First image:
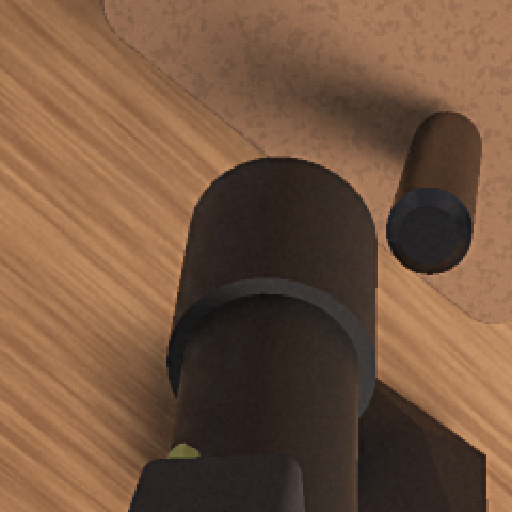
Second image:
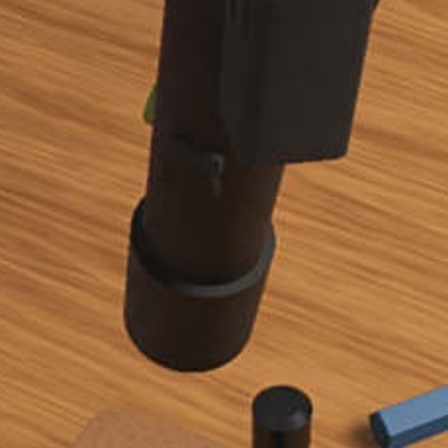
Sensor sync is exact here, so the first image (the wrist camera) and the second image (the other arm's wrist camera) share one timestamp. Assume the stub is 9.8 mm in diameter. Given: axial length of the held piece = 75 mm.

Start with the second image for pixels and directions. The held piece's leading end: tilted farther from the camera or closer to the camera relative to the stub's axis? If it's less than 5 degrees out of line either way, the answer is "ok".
Farther
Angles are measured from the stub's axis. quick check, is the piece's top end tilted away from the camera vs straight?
no
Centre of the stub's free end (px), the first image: [428, 235]
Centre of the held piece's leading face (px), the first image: [283, 243]
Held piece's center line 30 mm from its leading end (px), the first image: [267, 424]
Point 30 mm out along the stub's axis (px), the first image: [411, 316]
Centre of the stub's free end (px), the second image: [282, 401]
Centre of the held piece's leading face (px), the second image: [188, 316]
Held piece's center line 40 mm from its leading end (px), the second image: [219, 149]
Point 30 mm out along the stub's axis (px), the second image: [287, 264]
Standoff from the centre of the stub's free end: 18.5 mm
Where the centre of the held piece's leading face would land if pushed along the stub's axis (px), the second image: [193, 397]
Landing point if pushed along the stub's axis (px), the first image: [306, 199]
